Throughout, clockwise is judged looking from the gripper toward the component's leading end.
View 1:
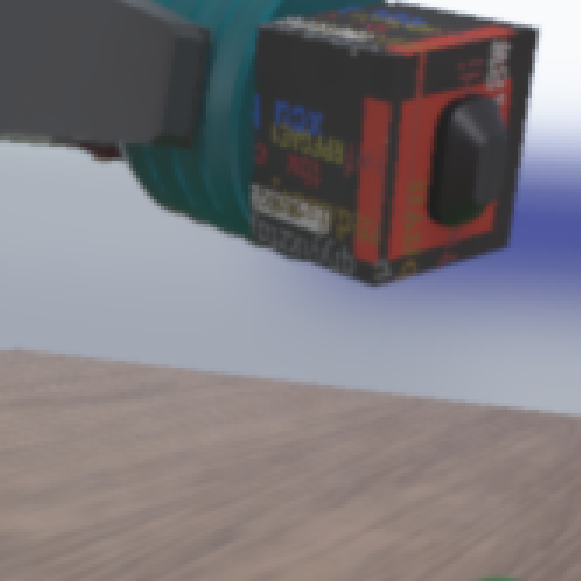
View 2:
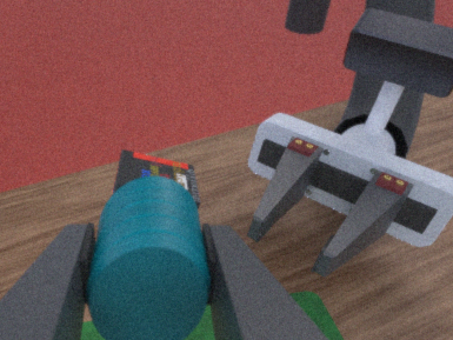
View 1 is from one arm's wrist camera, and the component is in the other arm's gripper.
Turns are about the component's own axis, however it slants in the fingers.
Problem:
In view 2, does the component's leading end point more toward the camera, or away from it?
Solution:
Away
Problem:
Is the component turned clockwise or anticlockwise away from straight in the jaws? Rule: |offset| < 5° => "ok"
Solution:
Clockwise
